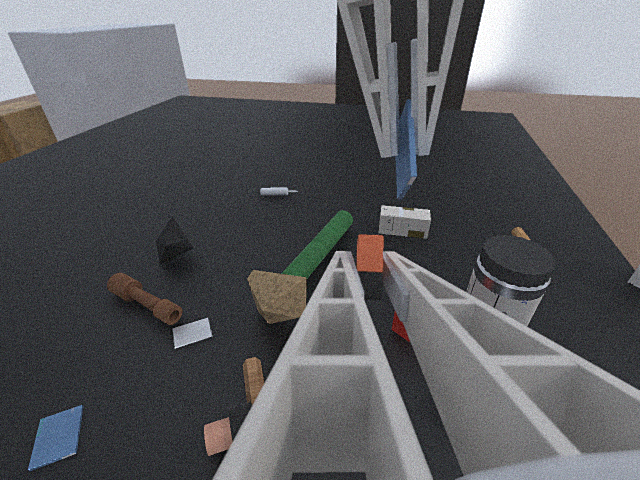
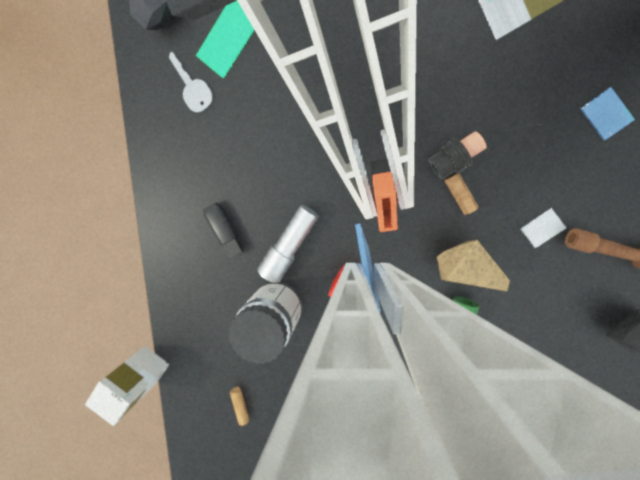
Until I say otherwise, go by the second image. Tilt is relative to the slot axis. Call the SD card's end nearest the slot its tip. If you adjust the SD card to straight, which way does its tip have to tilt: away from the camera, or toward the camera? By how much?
Away from the camera, 2.9 degrees
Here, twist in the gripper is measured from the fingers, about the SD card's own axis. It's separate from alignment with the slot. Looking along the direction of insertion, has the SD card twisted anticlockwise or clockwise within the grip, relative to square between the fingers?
anticlockwise
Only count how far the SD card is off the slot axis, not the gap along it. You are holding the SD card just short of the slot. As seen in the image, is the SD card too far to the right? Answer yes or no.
No
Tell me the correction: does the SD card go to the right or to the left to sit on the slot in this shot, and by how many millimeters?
To the right, 13.3 millimeters
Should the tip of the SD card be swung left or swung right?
It should be swung right.
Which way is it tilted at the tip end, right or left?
left
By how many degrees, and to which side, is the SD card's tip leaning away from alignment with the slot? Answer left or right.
2.7 degrees, left
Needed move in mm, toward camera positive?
-12.2 mm
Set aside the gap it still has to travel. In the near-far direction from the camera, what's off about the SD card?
It's too near the camera.
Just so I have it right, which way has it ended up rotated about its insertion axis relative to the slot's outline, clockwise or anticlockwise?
Anticlockwise
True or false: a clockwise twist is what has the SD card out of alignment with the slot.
False
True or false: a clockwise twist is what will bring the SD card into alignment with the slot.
True
